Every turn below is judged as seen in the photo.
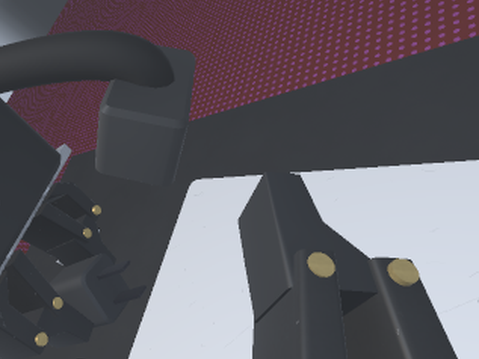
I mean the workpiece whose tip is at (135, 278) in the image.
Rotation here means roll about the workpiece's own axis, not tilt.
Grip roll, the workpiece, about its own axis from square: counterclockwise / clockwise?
clockwise
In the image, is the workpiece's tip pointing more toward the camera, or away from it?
toward
